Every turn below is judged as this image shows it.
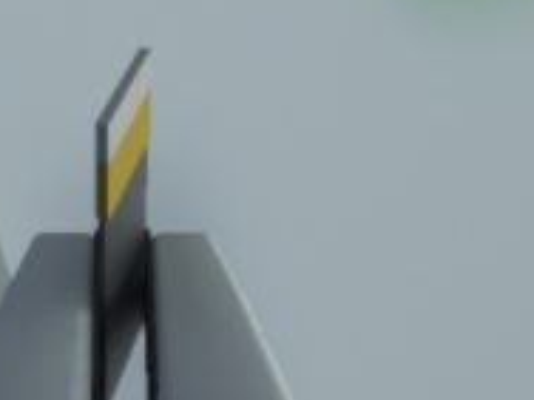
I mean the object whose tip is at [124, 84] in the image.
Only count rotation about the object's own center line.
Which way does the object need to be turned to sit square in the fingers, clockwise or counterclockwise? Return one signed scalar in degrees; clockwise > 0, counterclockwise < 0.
-18
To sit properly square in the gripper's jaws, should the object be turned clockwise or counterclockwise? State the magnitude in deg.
18 degrees counterclockwise
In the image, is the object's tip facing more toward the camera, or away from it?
toward
